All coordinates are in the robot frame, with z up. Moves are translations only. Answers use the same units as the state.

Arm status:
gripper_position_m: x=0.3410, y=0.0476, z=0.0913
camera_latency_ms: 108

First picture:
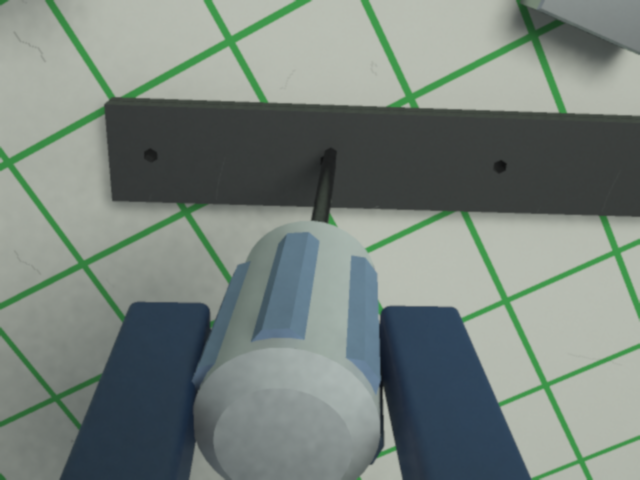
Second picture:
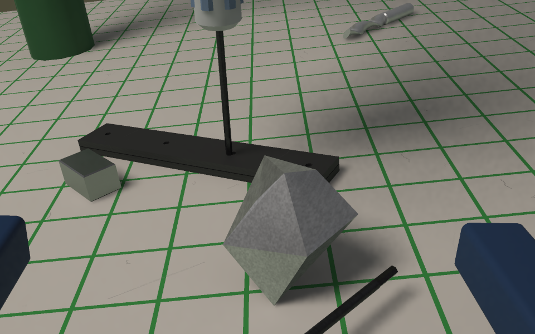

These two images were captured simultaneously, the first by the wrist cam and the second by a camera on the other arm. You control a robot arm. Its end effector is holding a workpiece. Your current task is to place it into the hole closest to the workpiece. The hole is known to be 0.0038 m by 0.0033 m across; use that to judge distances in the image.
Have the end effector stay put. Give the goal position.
x=0.3410, y=0.0476, z=0.0913
